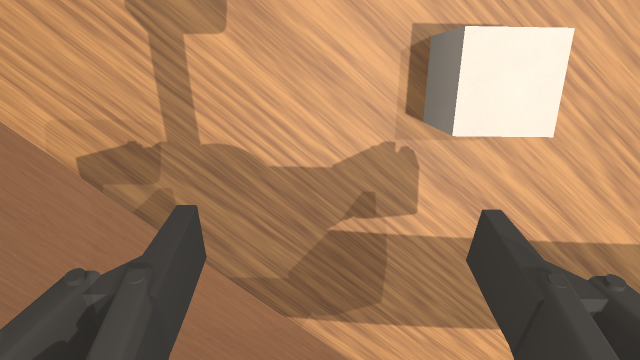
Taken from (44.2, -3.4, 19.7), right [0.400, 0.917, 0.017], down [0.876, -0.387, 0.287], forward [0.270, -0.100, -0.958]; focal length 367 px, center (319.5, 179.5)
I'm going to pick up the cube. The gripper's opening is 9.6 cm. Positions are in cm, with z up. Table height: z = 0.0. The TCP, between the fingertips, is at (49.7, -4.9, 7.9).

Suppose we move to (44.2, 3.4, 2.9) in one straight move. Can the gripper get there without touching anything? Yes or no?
No

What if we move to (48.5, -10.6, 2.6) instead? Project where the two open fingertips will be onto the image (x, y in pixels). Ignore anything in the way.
(119, 211) and (313, 213)

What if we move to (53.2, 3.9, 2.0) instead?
(423, 177) and (609, 180)

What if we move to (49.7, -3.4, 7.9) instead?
(238, 217) and (512, 221)

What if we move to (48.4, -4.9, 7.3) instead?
(188, 195) and (456, 199)
